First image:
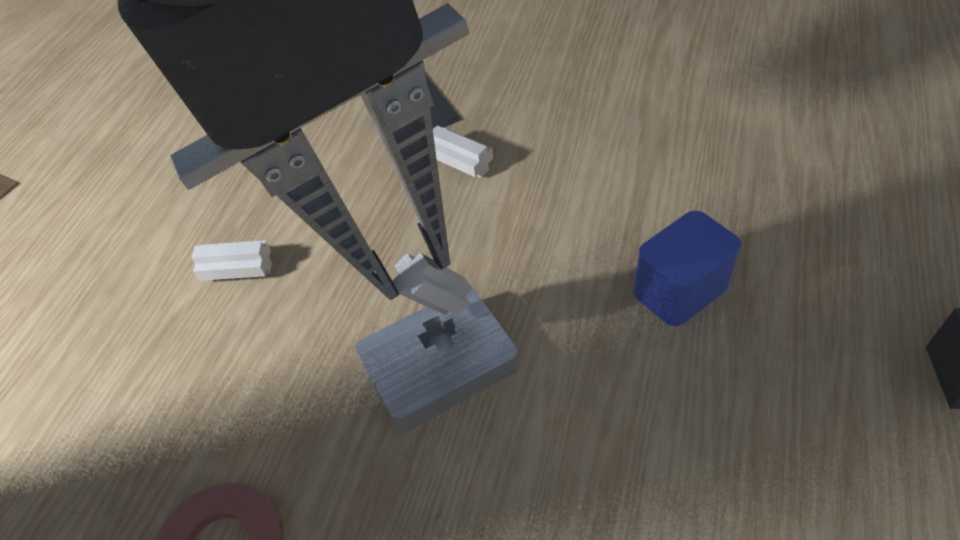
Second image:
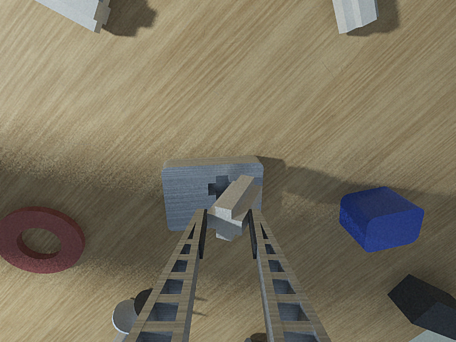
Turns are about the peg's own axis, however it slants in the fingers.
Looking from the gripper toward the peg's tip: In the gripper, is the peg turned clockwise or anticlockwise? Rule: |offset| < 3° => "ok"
ok
